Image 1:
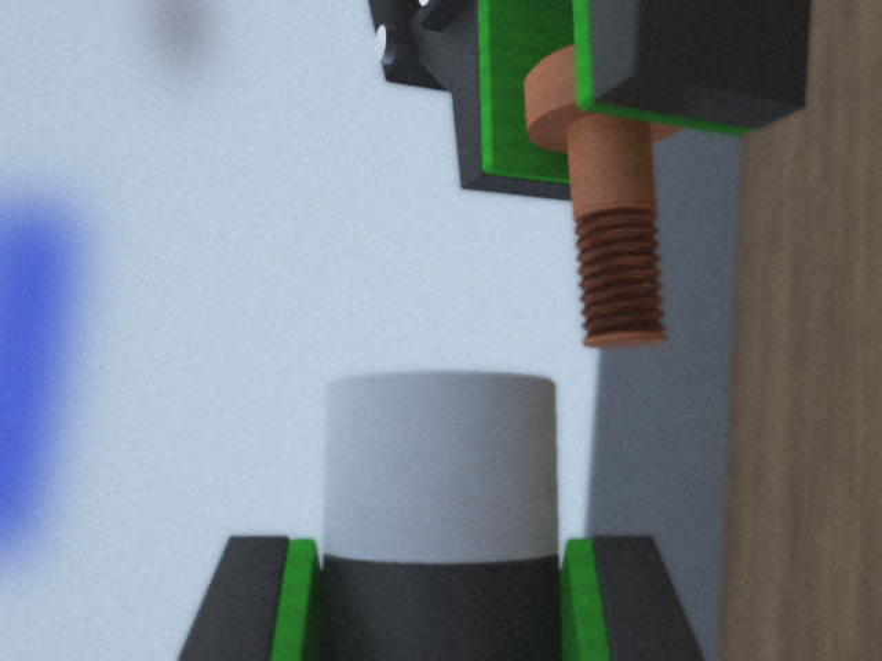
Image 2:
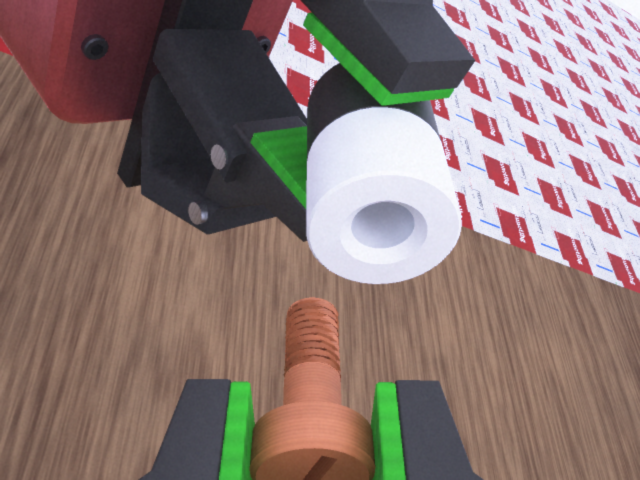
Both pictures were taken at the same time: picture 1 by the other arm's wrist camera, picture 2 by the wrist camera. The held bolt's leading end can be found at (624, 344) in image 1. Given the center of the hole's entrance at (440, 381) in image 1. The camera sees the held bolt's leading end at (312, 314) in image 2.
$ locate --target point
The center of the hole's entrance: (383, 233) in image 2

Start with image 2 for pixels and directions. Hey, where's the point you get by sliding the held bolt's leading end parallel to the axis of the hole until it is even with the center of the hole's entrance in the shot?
(312, 298)
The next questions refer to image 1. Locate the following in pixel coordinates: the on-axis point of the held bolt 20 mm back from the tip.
(608, 133)
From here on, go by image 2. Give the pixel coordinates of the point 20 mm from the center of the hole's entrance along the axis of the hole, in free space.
(398, 351)
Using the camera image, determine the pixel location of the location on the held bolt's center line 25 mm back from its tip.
(312, 468)
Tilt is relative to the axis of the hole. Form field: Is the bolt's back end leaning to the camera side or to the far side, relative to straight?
The back end leans 3° to the camera side.
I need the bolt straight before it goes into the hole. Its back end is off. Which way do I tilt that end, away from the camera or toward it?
Away from the camera.
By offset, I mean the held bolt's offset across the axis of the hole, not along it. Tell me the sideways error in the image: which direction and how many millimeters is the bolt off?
Left, 11.1 mm
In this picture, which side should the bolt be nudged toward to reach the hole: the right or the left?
It should be nudged toward the right.
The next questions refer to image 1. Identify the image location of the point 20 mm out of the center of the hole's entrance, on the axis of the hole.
(440, 178)
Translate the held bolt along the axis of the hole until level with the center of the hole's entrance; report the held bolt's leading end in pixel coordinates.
(625, 377)
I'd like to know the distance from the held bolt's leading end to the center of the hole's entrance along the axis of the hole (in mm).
3.1 mm
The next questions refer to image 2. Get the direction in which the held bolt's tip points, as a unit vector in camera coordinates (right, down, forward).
[-0.01, -0.66, 0.75]
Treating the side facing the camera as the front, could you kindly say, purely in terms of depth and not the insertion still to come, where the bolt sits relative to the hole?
Behind it
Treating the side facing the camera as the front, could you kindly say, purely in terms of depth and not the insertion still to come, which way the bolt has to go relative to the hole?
Toward the front
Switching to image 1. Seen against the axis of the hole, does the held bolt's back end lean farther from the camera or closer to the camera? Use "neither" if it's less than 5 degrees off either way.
neither
